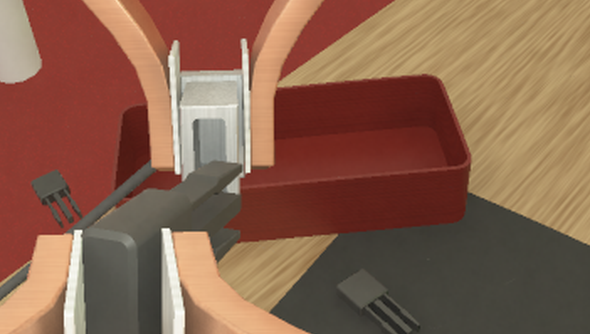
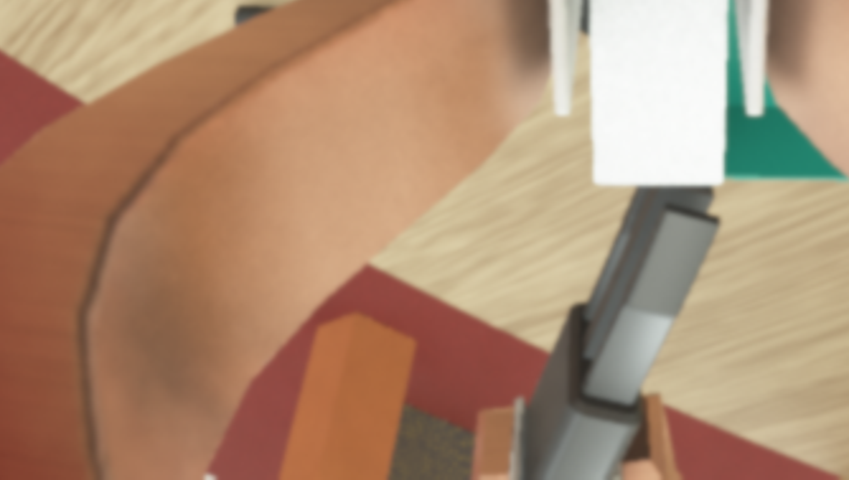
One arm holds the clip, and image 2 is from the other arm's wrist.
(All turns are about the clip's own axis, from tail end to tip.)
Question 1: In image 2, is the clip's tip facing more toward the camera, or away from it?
Toward

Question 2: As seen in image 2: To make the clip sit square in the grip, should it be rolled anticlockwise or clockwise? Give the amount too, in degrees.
0.0°
